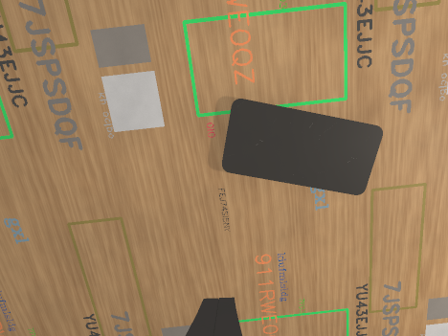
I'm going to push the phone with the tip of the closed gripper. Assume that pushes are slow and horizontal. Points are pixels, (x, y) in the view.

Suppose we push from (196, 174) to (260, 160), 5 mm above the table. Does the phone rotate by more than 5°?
No
